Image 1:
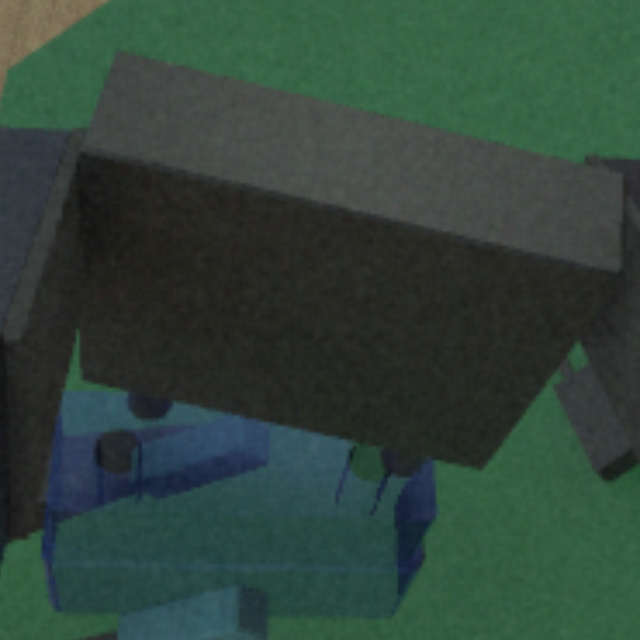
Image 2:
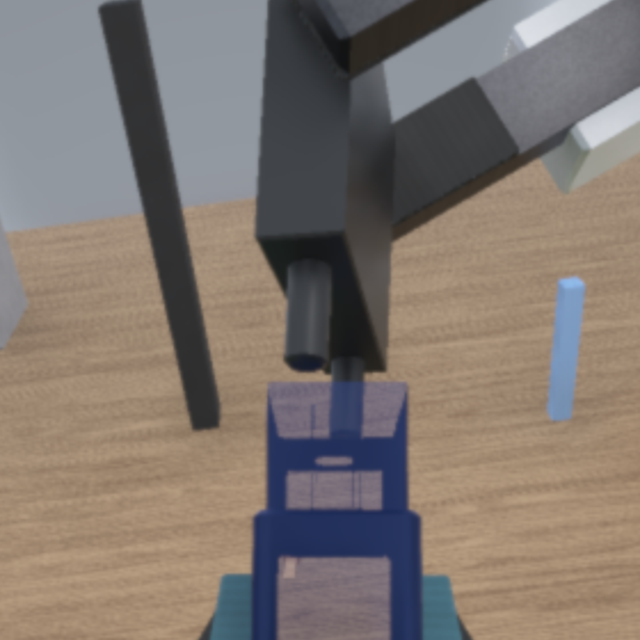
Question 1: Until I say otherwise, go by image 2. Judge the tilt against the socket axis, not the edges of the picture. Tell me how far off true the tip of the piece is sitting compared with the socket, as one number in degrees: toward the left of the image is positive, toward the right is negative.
2°

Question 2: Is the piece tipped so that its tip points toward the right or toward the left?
Its tip points toward the left.

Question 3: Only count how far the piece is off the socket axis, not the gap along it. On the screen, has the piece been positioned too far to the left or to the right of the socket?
It has been positioned too far to the left.

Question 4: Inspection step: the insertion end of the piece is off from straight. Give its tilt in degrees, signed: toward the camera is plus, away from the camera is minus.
2°

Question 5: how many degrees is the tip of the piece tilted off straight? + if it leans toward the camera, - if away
+2°

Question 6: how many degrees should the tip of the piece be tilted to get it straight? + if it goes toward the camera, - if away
-2°

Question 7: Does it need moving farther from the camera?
No.

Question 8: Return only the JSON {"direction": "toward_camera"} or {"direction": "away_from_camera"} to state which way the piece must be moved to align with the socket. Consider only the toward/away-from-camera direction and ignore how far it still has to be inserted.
{"direction": "toward_camera"}
